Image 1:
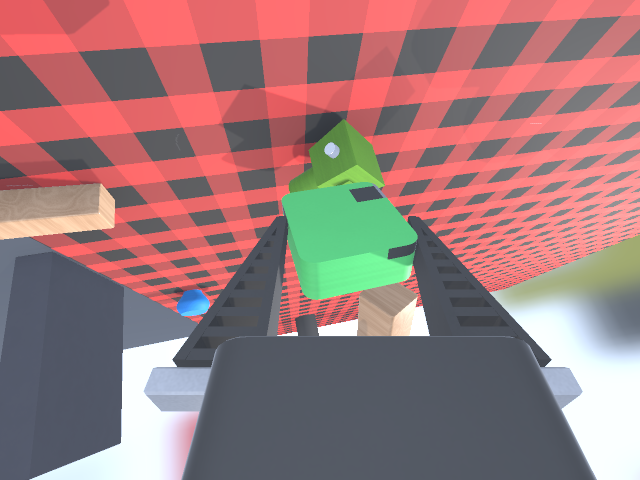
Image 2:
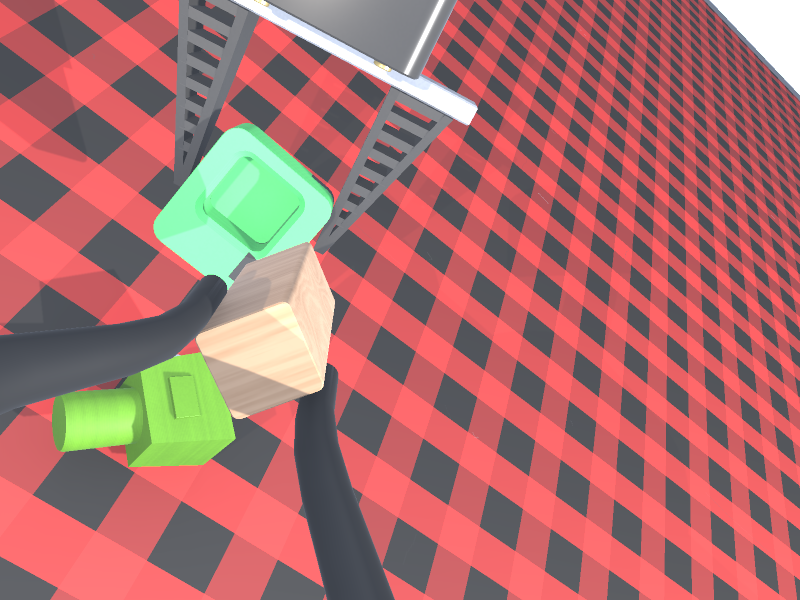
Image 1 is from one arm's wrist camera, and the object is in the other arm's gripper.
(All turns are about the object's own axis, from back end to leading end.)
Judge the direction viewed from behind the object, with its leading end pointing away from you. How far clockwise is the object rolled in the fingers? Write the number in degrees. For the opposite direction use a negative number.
28.0
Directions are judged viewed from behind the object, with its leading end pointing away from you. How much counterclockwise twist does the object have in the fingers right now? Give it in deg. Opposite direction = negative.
-28.0
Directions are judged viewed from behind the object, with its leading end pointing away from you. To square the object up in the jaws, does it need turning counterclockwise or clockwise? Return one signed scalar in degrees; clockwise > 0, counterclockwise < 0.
-28.0
